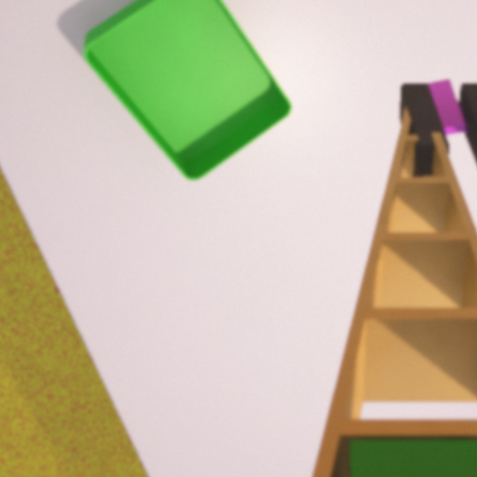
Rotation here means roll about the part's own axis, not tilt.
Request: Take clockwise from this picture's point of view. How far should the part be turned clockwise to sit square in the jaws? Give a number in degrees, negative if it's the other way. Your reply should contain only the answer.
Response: 13
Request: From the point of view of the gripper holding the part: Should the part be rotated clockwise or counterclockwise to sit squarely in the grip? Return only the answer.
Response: clockwise
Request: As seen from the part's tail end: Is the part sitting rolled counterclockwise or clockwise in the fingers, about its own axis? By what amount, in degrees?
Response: counterclockwise, 13°
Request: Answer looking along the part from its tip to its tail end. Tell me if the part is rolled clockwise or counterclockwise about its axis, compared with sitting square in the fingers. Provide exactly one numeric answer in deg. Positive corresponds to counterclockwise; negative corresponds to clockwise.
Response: -13
